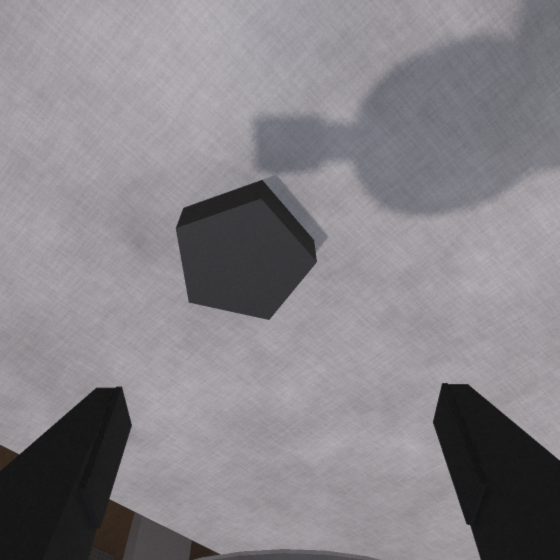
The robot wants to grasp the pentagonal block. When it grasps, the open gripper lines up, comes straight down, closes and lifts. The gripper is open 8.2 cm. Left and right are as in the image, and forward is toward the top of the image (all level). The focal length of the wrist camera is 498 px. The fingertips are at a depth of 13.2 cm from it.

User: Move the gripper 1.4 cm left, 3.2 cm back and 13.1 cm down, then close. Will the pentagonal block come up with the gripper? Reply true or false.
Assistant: true

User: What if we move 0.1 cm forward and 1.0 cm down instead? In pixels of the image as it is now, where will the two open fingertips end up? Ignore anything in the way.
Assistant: (136, 375) and (427, 372)

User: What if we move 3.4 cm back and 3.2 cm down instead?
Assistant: (166, 405) and (396, 403)

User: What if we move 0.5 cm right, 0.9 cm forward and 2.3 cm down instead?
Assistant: (158, 324) and (438, 322)
